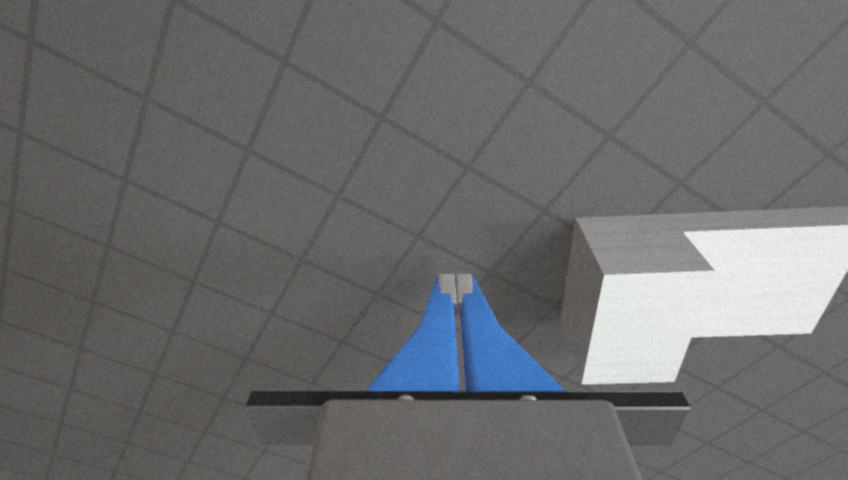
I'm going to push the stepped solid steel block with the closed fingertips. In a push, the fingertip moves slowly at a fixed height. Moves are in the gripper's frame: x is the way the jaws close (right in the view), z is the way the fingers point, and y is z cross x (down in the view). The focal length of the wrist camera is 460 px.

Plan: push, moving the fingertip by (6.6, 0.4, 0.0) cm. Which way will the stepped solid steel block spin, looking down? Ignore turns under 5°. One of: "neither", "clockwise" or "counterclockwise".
neither

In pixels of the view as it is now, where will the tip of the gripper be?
(614, 289)

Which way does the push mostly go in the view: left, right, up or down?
right

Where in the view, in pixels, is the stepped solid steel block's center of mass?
(673, 289)

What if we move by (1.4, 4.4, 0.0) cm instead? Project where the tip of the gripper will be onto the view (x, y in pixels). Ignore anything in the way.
(482, 354)
